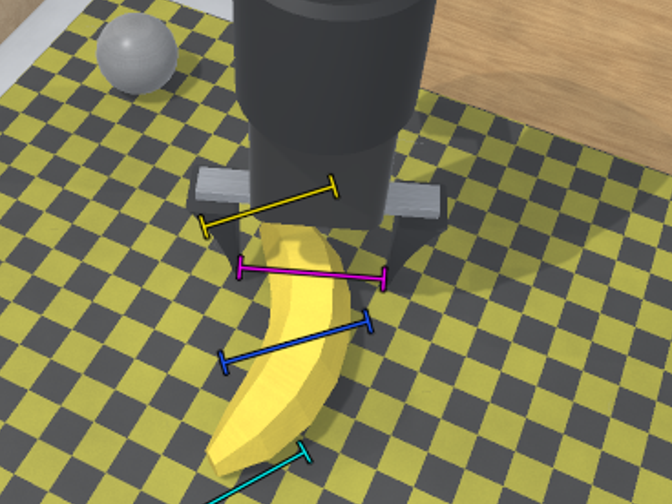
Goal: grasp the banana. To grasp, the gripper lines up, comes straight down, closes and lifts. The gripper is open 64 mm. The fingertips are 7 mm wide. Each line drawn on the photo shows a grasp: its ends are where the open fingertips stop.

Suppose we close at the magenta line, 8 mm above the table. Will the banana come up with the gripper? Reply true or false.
true
